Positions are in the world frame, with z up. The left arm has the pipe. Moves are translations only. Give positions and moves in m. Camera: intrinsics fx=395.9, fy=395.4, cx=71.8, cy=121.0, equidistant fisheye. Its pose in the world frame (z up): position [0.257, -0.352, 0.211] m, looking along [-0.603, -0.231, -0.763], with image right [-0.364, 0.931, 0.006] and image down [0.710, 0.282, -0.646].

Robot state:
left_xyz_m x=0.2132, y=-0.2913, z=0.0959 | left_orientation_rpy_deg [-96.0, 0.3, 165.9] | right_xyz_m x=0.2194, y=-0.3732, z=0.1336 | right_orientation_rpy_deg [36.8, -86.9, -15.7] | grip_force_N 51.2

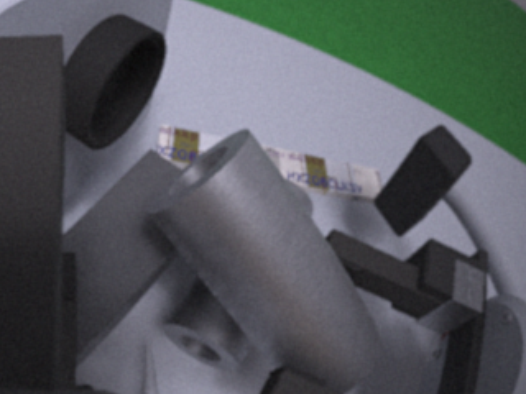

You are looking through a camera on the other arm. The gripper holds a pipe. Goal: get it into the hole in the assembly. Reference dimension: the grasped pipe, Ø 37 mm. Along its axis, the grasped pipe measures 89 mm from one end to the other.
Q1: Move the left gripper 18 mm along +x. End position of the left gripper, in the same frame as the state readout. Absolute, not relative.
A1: x=0.2312, y=-0.2913, z=0.0959
